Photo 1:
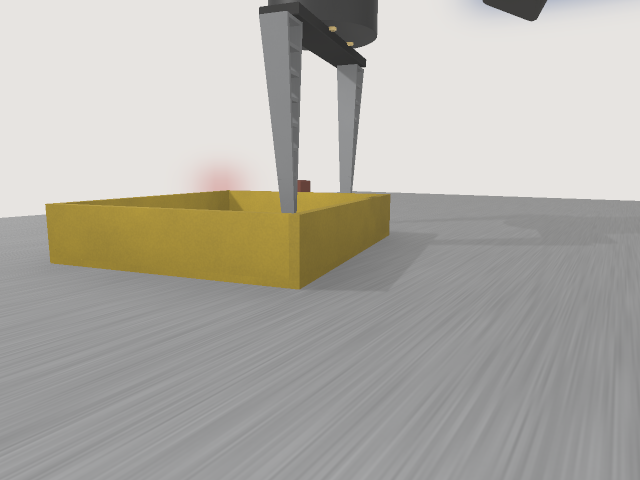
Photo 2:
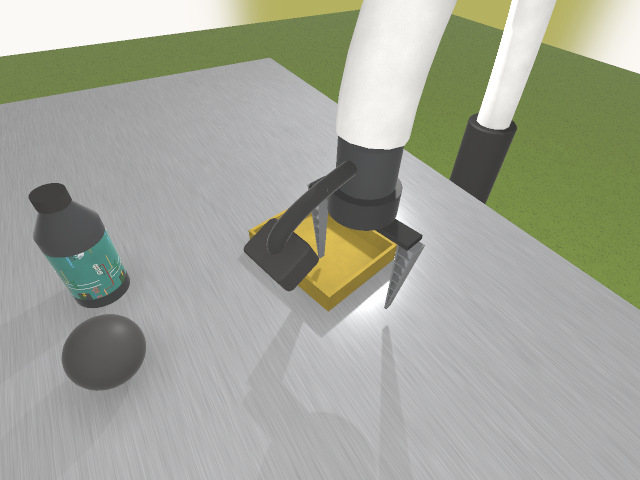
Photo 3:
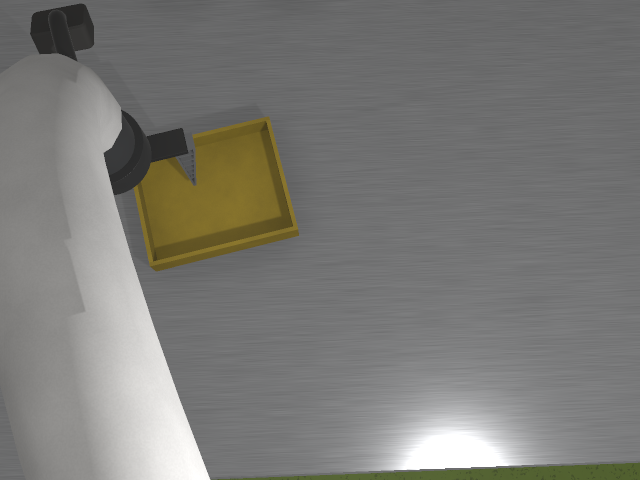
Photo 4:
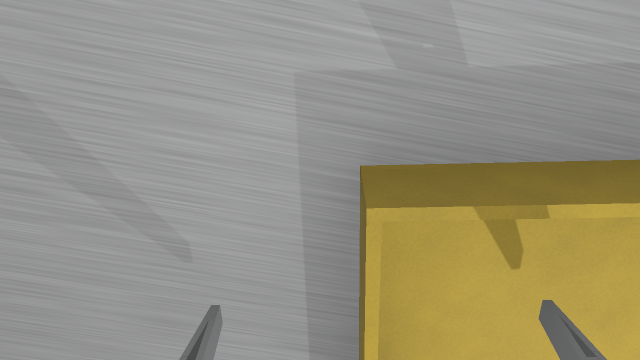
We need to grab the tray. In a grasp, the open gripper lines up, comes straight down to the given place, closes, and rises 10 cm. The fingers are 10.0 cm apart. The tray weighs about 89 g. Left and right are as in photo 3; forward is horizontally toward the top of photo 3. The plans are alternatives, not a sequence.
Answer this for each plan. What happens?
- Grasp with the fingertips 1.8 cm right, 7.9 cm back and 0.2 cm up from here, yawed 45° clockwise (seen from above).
A finger catches its edge, and pushes it aside.
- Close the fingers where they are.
It's held firmly, and lifts cleanly.
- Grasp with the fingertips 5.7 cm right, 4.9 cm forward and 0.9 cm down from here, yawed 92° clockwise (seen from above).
It's held firmly, and lifts cleanly.
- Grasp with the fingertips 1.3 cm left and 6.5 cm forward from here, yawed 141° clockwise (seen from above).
The fingers miss it, and close on air.
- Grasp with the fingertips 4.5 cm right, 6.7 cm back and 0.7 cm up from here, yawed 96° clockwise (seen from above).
It's held firmly, and lifts cleanly.
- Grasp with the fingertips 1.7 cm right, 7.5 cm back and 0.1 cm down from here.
A finger hits the tray on the way in.
